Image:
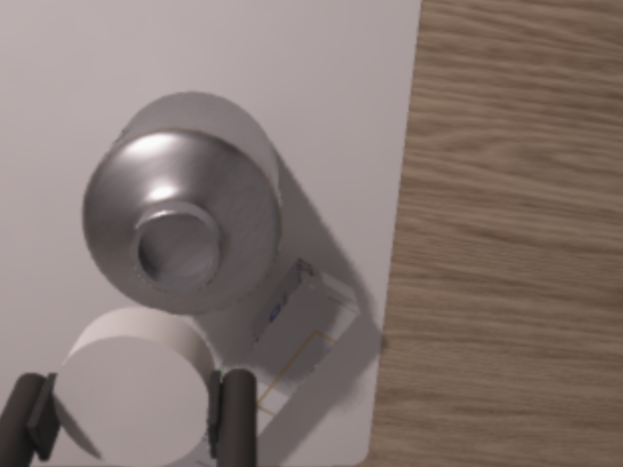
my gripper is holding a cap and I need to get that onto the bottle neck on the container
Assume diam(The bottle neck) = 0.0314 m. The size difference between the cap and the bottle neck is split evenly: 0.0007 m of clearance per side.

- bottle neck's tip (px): (175, 255)
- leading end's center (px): (144, 372)
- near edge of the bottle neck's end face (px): (186, 215)
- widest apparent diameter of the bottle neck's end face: 89 px
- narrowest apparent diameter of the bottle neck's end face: 79 px
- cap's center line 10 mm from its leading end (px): (136, 393)
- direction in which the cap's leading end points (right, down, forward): [0.03, -0.44, 0.90]
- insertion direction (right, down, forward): [0.00, -0.52, 0.85]
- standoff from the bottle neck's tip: 69.0 mm
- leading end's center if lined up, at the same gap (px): (144, 372)
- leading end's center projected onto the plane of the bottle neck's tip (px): (175, 254)
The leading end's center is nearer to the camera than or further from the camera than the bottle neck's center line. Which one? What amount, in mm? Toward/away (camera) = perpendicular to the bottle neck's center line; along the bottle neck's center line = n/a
0.2 mm nearer
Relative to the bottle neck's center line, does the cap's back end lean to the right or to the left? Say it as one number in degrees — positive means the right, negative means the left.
-3
